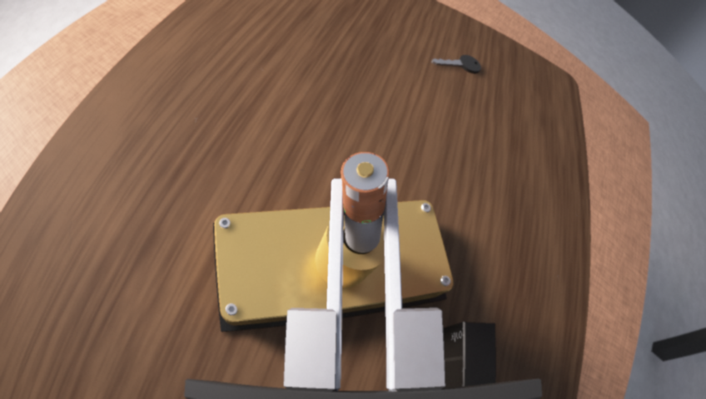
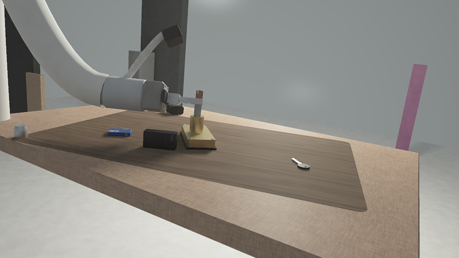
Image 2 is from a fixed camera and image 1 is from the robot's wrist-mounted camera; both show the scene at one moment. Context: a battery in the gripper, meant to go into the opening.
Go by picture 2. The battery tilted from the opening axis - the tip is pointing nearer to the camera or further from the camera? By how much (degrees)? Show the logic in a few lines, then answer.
If it were straight, the battery would be seen about 79° from end-on
It's seen about 93° from end-on
Its back end leans 93 - 79 = 14° further from the camera, so its tip points nearer to the camera
Answer: Nearer, 14 degrees
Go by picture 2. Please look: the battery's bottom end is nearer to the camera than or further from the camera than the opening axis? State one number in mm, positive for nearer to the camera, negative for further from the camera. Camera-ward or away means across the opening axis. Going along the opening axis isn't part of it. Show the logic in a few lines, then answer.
Picture 2: tip at [197, 115], opening at [197, 115]
Picture 1: tip at [362, 236], opening at [359, 237]
Let g be the gap along the axis, d the offset away from picture 2's camera, and s the offset to the right in picture 2
s ≈ -0.2 mm
In picture 2 it looks 1.5 mm out along the axis: 0.98 g + 0.2 d = 1.5
In picture 1 it looks 0.9 mm across the axis (right is positive): -0.82 d - 0.58 s = 0.9
Solving: g = 1.7 mm, d = -1.0 mm
Answer: 1.0
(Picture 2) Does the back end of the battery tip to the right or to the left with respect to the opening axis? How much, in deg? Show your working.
Tip at [197, 115]
50 mm back along its center line: [199, 90]
If it were straight, that would be at [198, 90]
The difference has a component of 0.9 px to the right
At about 0.5 px/mm, that's 0.9 / 0.5 = 1.8 mm
Its back end leans asin(1.8 / 50) = 2° that way, so its tip points to the left
Answer: Right, 2 degrees
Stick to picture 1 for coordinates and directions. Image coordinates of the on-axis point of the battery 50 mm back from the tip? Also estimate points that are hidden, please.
[365, 170]
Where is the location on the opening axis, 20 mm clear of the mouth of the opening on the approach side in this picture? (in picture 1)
[373, 218]
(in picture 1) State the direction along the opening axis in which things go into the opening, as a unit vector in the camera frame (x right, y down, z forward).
[-0.23, 0.44, 0.87]
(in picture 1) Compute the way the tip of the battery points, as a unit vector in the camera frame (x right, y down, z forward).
[0.01, 0.48, 0.88]
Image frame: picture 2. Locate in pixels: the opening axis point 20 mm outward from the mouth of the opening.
[197, 106]
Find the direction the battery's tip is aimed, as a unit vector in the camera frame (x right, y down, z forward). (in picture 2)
[-0.10, 0.99, -0.02]
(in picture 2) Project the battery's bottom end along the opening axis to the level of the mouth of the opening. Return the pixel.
[197, 115]
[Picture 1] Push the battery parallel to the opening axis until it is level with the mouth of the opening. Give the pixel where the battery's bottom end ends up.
[361, 238]
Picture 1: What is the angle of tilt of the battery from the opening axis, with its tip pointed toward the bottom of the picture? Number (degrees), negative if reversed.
2
